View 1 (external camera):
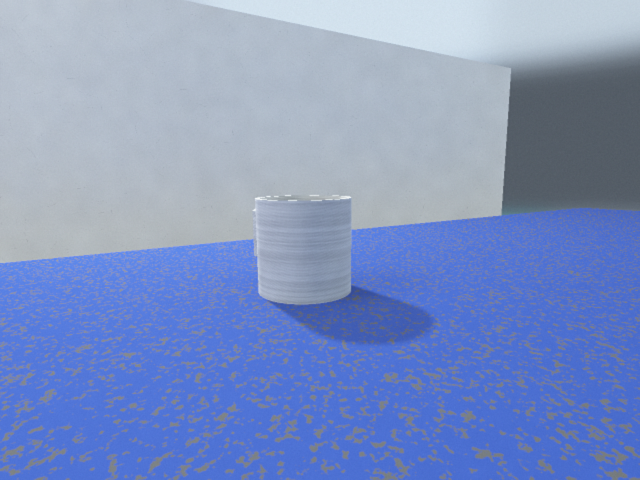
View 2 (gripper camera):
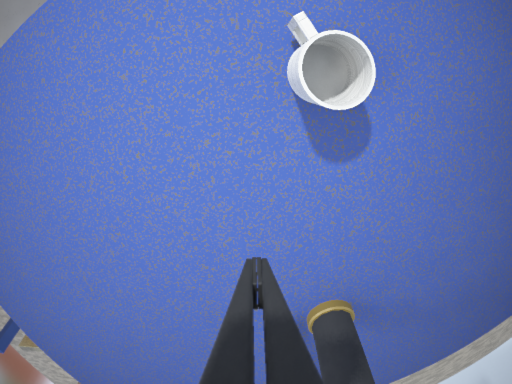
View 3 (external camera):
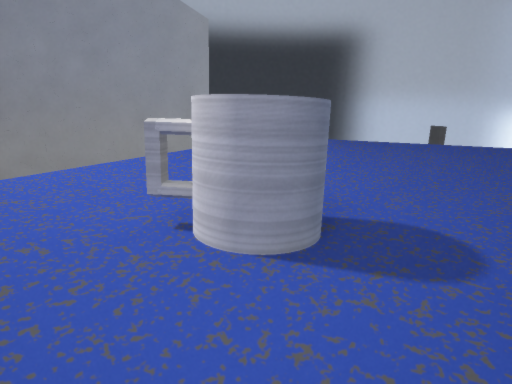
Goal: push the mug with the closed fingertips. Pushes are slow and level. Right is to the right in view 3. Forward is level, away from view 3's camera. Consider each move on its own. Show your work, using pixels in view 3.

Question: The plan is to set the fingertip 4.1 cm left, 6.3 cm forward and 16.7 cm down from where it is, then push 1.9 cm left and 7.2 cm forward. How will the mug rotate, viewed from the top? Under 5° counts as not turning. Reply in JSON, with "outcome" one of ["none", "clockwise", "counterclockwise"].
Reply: Center of mass: (248, 176)
Path: (246, 168) to (217, 149)
Looking along the push, its line passes 1.7 cm left of the center of mass.
Pushing on the left turns it clockwise.
Answer: {"outcome": "clockwise"}

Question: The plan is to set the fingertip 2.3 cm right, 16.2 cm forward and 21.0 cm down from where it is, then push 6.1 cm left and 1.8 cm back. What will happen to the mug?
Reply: Center of mass: (248, 176)
Path: (338, 209) to (252, 214)
Looking along the push, its line passes 1.4 cm right of the center of mass.
Pushing on the right turns it counterclockwise.
Answer: It slides, and turns counterclockwise by about 30° (seen from above).
